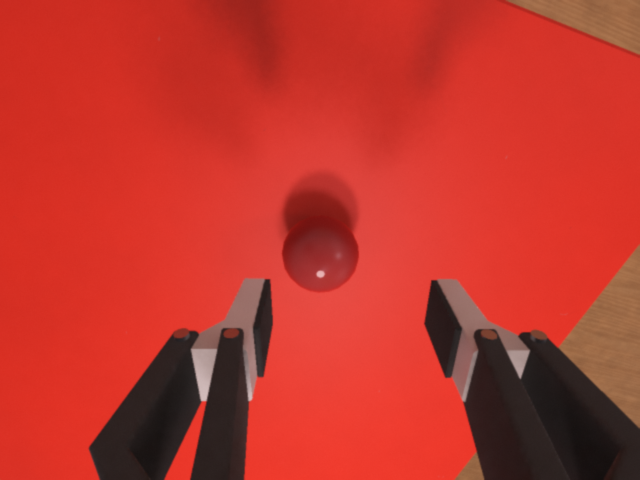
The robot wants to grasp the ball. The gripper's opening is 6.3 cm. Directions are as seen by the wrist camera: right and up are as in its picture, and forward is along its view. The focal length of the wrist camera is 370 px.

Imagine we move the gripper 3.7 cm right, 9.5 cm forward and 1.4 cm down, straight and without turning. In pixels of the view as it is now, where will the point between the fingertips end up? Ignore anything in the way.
(394, 298)

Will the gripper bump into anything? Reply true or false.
true

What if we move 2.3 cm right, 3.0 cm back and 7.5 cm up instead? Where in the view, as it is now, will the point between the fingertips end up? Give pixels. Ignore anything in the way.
(427, 85)

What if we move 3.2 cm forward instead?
(344, 290)

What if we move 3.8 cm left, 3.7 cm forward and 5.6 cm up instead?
(269, 178)

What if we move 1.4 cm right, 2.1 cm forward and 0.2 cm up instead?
(375, 289)
